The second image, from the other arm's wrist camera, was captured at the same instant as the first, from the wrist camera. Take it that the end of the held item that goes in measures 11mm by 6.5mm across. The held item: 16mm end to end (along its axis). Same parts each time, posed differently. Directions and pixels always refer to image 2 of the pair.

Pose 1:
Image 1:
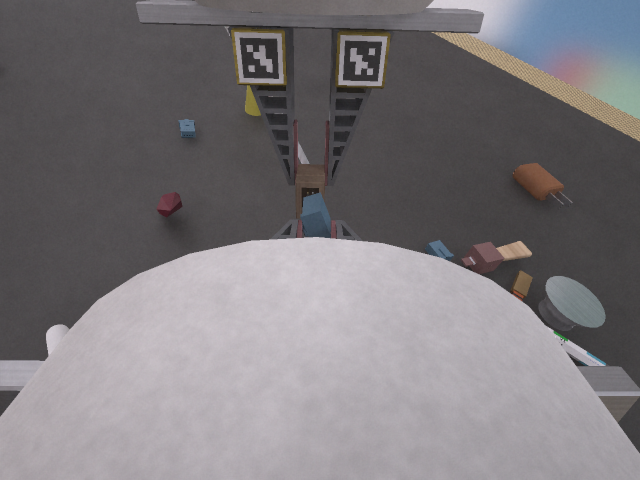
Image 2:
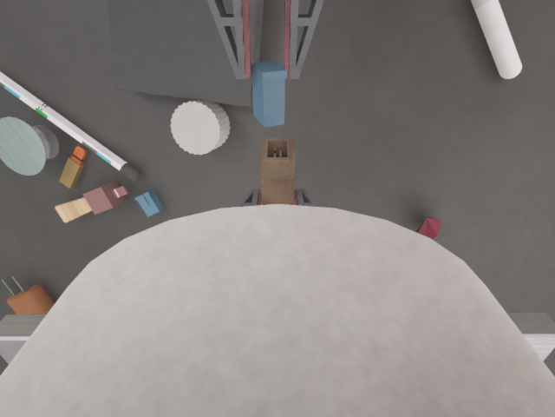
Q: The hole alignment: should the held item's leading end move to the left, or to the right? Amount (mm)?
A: 3 mm right
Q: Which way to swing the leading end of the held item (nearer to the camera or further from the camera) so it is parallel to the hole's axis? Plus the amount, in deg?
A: 3° further
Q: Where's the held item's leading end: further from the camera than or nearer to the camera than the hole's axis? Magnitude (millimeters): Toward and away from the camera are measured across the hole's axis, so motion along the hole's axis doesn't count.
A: 3 mm nearer
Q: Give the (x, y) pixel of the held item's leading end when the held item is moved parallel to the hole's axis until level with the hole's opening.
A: (269, 152)

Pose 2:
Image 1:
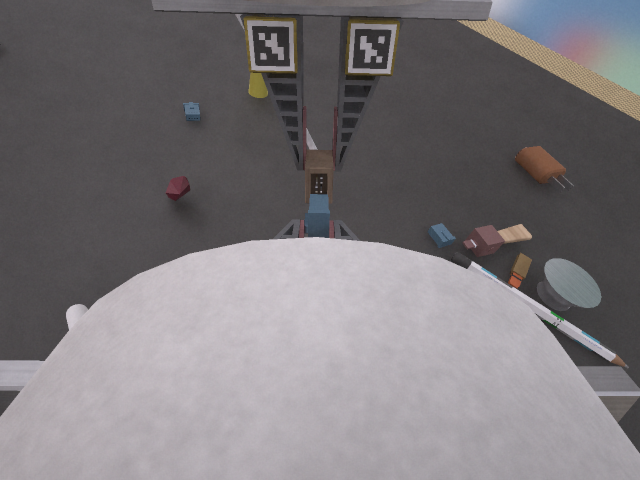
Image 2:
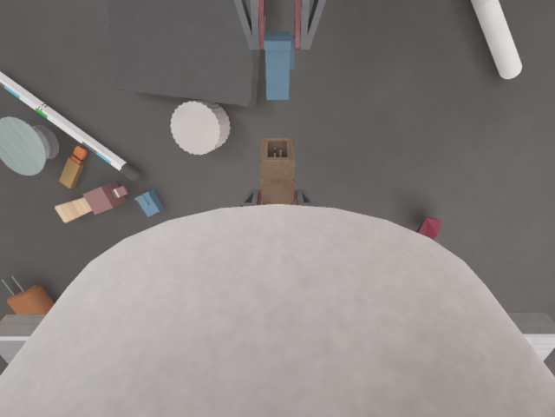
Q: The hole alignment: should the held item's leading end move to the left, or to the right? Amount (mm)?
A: 0 mm
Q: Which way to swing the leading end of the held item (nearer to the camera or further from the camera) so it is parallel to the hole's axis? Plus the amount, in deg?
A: 0°
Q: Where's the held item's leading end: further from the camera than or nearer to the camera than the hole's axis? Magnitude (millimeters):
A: 0 mm
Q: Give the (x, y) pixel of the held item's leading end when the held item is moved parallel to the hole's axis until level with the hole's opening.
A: (277, 148)

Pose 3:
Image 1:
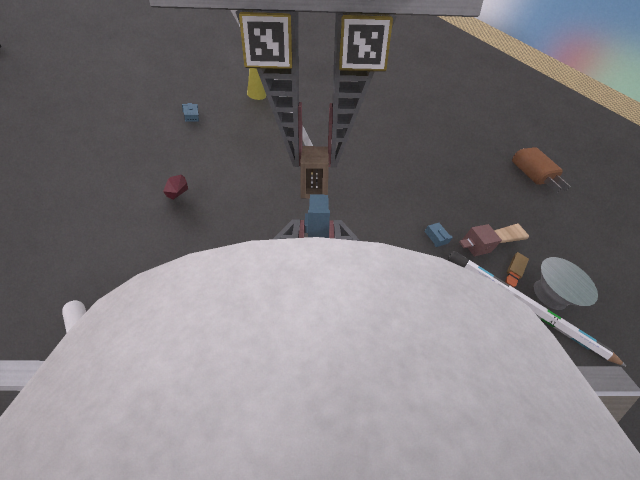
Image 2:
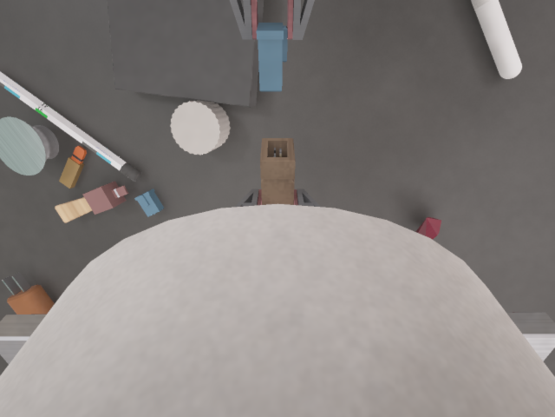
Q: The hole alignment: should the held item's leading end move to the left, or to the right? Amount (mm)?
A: 2 mm right
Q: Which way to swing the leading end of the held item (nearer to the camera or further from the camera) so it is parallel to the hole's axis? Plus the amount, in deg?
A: 0°
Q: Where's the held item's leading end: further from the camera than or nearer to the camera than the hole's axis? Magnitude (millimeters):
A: 2 mm further
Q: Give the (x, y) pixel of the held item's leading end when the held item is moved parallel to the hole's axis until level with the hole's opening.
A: (272, 146)
